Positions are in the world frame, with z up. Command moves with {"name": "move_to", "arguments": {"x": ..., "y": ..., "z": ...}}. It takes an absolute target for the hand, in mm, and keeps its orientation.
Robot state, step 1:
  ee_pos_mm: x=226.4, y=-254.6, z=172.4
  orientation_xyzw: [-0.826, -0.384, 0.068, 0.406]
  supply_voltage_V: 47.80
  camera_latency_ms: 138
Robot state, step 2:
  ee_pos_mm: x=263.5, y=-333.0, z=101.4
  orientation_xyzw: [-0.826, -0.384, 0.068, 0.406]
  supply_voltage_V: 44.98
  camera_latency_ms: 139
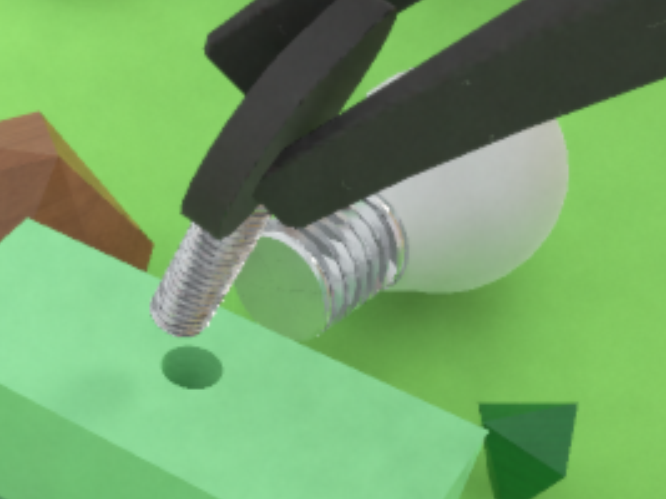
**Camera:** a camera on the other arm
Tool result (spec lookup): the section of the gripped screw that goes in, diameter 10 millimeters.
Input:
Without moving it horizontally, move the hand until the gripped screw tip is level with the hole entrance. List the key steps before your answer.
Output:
Now at x=263.5, y=-333.0, z=101.4
Move by x=0.0, y=0.0, z=-10.4
x: 263.5 + 0.0 = 263.5
y: -333.0 + 0.0 = -333.0
z: 101.4 - 10.4 = 91.0
=> {"name": "move_to", "arguments": {"x": 263.5, "y": -333.0, "z": 91.0}}
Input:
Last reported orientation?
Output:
[-0.826, -0.384, 0.068, 0.406]
